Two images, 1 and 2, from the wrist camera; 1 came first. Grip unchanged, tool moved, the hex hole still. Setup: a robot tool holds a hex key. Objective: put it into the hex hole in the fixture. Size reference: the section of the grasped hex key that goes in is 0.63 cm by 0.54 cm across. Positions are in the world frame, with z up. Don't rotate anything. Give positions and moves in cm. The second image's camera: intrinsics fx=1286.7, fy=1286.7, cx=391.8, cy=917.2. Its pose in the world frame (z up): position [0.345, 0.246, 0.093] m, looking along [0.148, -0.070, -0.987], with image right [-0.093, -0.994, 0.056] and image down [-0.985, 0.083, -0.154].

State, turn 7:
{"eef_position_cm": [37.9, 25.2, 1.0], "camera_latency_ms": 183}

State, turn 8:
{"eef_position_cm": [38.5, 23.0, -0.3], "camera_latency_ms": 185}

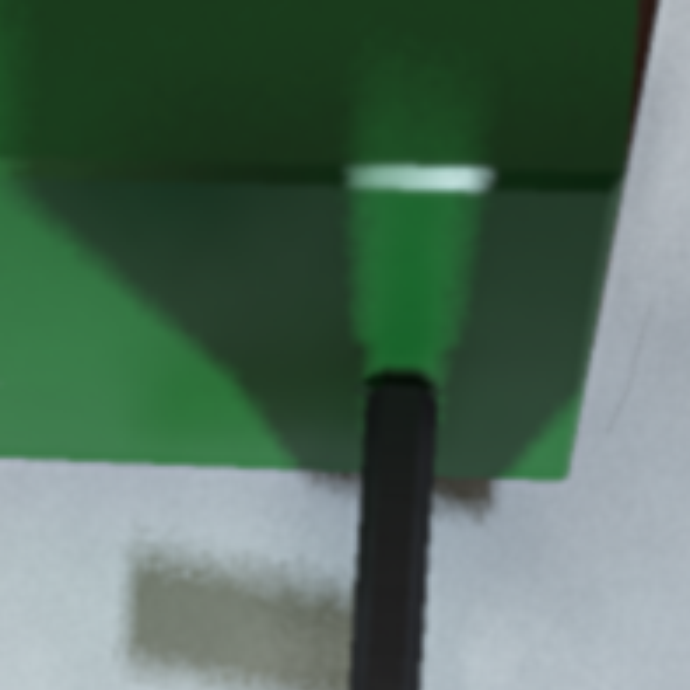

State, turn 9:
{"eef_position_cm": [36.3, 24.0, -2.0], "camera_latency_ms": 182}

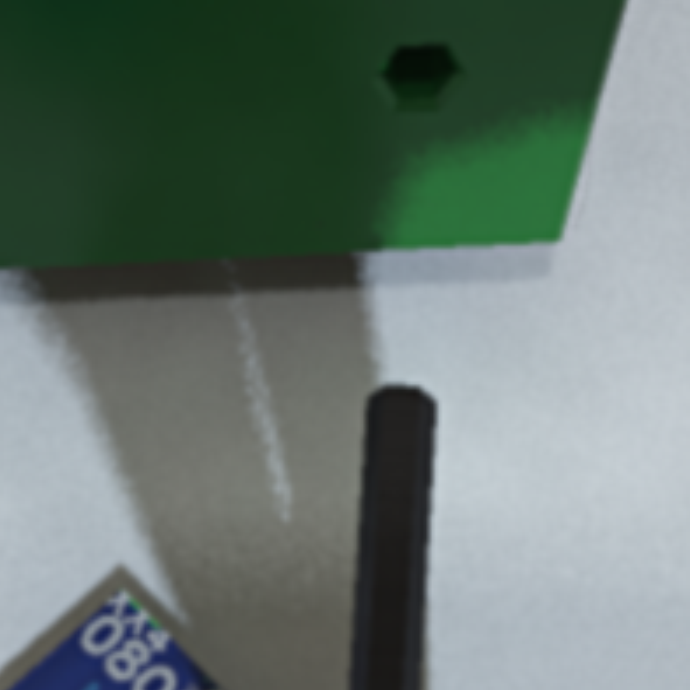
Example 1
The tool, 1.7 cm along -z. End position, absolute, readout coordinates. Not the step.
[36.3, 24.0, -3.7]
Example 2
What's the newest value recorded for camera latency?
182 ms
